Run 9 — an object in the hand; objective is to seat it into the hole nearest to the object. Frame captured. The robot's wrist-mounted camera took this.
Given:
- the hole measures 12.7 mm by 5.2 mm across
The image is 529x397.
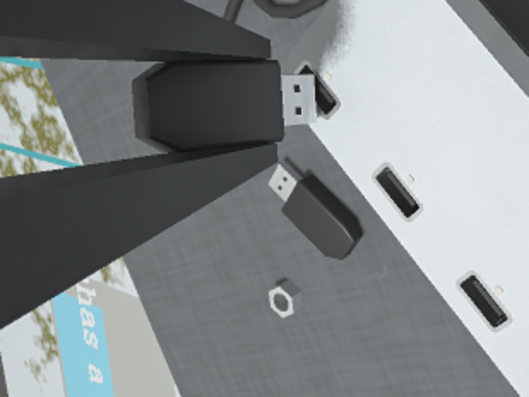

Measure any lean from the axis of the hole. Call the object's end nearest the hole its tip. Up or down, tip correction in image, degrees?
Up 13°

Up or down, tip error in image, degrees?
Down 13°

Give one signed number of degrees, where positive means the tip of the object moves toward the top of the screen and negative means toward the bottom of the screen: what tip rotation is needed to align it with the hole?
13

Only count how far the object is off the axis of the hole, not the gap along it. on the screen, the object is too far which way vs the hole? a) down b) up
a

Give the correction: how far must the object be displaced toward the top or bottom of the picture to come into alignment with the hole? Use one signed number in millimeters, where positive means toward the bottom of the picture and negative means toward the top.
-2 mm

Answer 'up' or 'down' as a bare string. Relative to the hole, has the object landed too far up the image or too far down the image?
down

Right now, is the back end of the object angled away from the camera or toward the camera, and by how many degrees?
Away from the camera, 8 degrees

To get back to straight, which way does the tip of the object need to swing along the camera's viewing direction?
Away from the camera

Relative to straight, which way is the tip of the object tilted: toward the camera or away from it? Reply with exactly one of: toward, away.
toward

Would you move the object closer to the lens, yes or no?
Yes

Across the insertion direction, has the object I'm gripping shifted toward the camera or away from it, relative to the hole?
It has shifted away from the camera.

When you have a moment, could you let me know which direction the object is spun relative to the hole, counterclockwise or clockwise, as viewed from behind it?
Clockwise

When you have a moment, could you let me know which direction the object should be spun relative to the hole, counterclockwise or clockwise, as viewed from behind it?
Counterclockwise
